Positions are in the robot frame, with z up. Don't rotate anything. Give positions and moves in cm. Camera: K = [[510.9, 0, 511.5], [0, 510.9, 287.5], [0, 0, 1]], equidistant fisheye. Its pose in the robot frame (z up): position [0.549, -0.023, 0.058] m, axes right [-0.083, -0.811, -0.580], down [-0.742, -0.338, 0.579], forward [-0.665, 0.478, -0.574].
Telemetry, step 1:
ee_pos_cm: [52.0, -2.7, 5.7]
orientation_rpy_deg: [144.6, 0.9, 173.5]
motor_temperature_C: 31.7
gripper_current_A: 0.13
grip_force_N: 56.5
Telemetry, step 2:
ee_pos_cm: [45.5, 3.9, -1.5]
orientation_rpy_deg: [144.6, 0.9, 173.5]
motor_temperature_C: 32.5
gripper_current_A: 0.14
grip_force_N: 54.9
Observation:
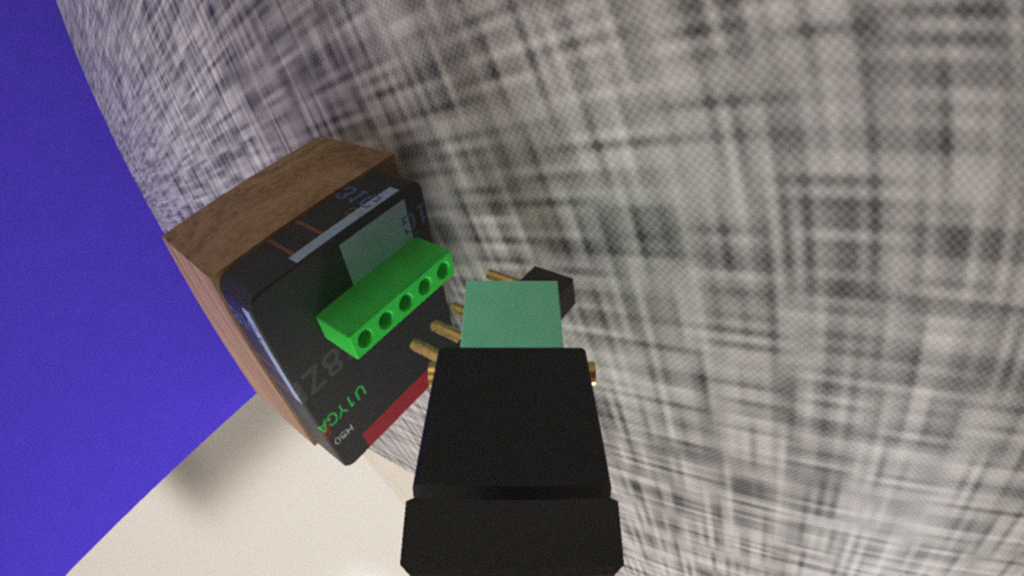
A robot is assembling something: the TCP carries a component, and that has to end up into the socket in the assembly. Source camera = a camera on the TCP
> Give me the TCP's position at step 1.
[52.0, -2.7, 5.7]

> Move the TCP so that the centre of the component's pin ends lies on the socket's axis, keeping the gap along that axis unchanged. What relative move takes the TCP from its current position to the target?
[0.2, 0.0, 0.7]
